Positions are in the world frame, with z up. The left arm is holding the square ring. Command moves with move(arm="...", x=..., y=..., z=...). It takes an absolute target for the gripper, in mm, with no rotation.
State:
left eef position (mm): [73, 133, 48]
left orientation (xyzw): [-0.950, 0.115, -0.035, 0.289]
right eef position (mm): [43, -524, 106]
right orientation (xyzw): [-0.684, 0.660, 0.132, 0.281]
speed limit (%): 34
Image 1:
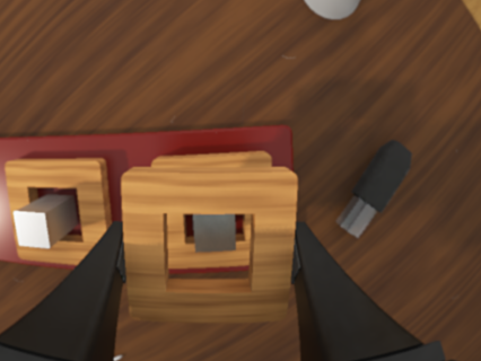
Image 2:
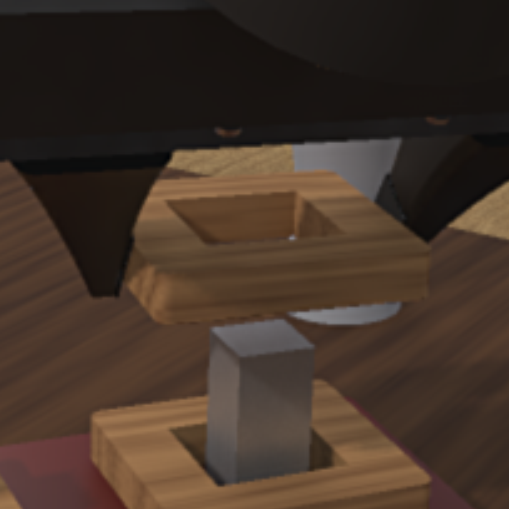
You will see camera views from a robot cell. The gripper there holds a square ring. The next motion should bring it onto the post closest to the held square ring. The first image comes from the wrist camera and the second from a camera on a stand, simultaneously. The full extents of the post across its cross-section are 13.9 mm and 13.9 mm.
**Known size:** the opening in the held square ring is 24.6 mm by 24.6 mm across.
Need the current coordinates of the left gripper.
[73, 133, 48]
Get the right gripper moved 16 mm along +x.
move(arm="right", x=59, y=-524, z=106)
